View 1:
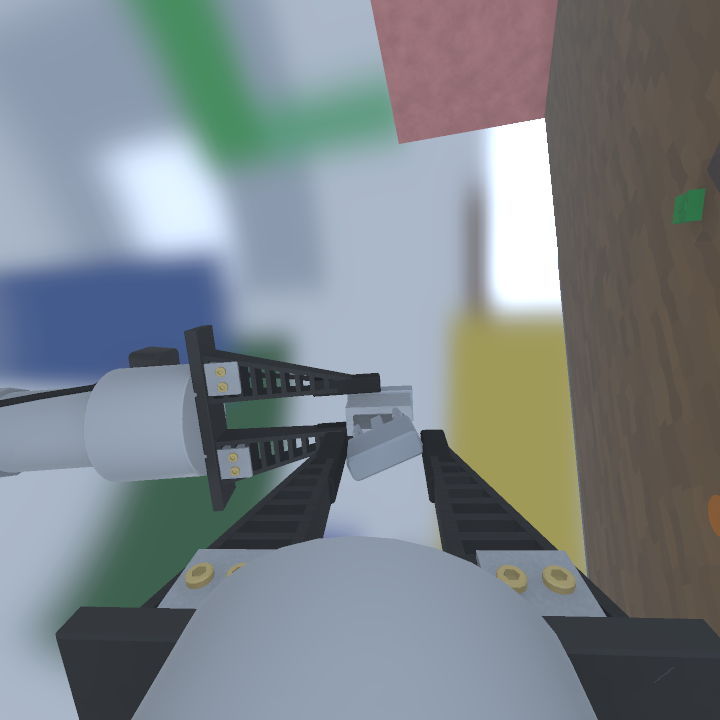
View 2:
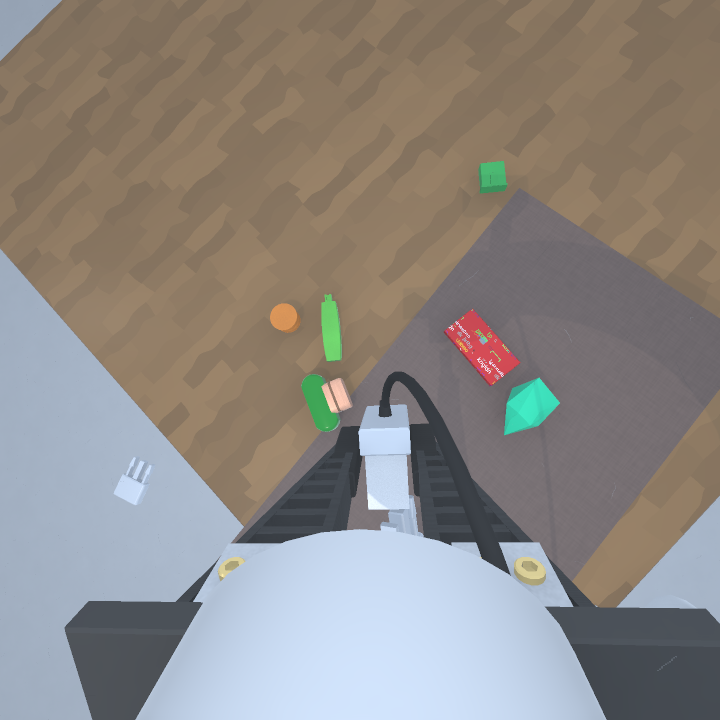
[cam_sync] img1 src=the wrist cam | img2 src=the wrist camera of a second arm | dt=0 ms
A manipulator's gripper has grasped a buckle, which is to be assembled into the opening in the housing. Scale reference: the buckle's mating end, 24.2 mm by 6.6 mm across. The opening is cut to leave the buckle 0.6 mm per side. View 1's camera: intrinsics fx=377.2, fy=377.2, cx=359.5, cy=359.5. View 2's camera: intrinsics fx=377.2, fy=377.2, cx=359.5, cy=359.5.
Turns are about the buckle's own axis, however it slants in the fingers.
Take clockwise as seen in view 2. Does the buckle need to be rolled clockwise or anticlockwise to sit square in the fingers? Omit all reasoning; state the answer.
anticlockwise
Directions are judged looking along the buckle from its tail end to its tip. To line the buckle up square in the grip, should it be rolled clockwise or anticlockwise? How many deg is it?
clockwise, 21.1°
